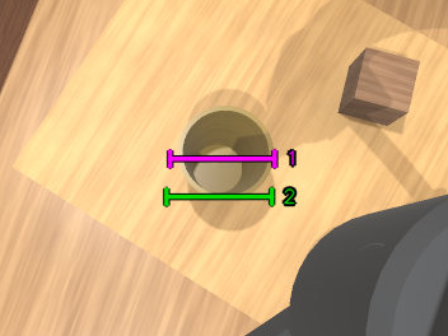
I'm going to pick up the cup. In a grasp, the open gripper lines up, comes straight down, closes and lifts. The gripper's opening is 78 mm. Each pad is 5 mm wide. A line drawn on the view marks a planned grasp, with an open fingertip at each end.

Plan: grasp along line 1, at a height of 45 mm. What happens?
It's held firmly, and lifts cleanly.
